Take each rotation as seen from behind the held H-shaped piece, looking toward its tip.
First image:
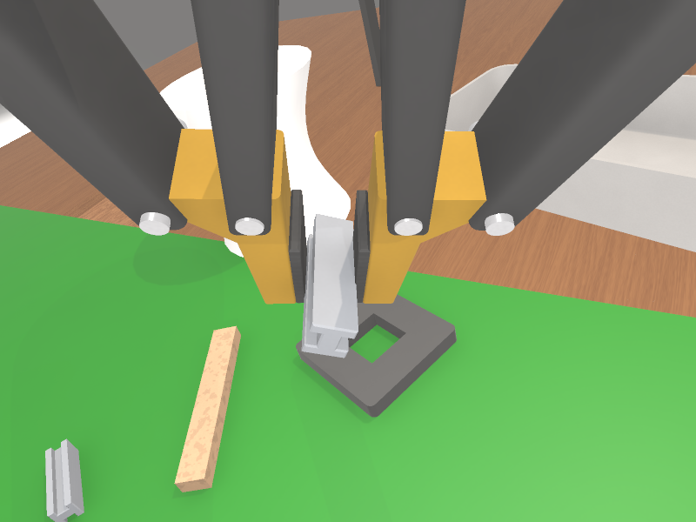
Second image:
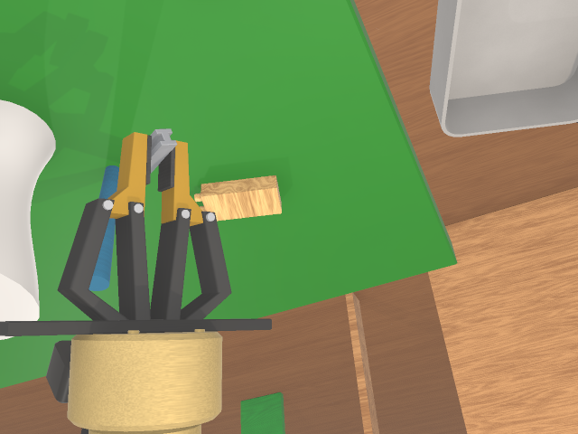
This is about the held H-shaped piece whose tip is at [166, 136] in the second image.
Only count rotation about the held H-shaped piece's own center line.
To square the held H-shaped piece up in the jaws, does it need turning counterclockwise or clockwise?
counterclockwise

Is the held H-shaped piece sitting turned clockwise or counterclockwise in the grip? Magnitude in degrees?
clockwise, 15°
